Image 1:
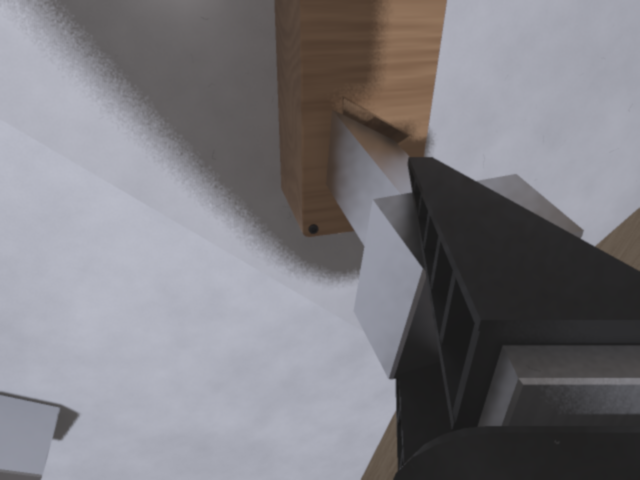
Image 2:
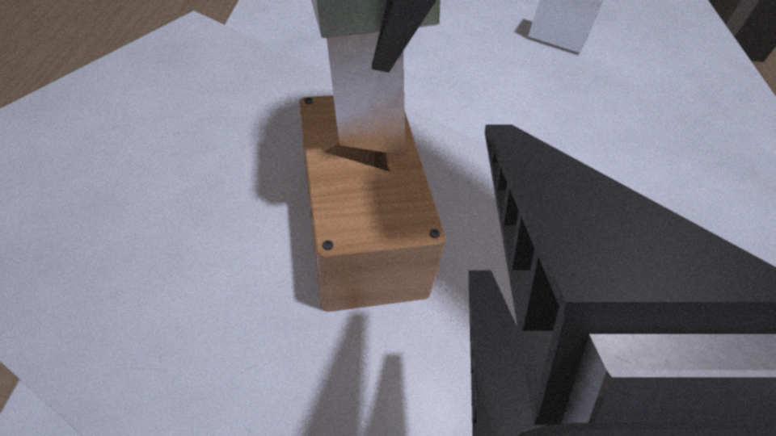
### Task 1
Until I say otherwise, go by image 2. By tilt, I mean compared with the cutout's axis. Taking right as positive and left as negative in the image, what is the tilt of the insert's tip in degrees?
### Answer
6°

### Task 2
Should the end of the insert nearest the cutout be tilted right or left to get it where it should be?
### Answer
left

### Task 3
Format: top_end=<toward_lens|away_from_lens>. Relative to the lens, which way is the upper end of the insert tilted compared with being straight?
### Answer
top_end=away_from_lens

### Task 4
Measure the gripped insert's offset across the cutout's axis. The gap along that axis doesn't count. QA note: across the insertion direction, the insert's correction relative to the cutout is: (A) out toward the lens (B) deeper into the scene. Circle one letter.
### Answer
A

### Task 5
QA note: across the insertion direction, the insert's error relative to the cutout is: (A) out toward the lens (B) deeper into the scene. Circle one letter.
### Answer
B

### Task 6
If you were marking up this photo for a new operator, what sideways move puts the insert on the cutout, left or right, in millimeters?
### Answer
Left, 8.5 mm

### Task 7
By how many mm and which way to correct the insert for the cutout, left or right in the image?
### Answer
8.5 mm left
